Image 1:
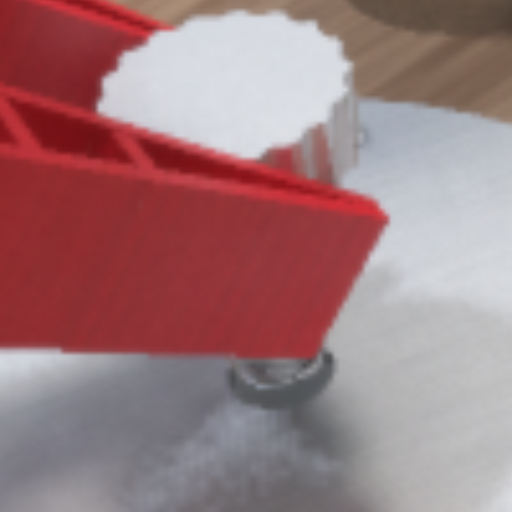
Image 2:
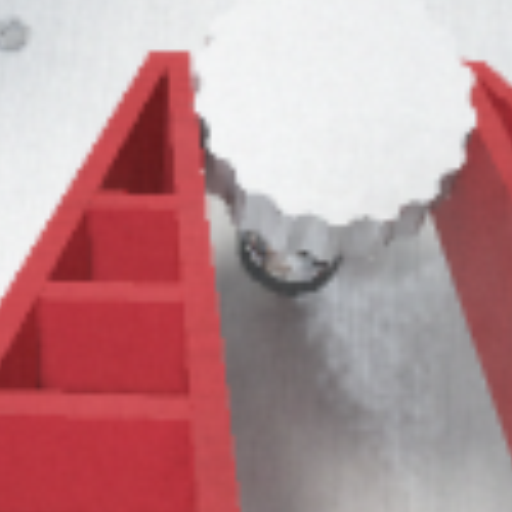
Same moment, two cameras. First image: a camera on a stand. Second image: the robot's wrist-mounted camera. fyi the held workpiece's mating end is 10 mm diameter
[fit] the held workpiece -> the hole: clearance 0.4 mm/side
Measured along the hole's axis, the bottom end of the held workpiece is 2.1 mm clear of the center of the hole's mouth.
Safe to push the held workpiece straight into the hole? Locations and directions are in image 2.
Yes. It's lined up and straight, so push it straight in.

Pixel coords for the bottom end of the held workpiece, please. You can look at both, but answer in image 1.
[278, 355]

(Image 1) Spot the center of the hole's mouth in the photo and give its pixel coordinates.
[281, 372]

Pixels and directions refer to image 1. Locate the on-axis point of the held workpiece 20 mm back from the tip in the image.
[246, 199]

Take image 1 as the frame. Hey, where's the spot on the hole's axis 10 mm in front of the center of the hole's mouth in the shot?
[265, 296]

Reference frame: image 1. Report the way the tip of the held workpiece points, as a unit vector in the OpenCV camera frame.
[0.16, 0.80, 0.58]

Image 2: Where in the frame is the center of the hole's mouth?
[289, 243]

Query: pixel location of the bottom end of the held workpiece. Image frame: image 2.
[292, 236]

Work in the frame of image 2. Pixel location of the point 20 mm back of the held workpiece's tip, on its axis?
[315, 155]

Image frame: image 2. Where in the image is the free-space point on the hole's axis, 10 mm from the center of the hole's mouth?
[300, 206]

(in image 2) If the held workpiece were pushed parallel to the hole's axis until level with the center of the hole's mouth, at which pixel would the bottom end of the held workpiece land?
[289, 243]

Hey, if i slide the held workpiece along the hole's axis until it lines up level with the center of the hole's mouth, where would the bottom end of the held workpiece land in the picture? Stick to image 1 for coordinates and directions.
[281, 371]
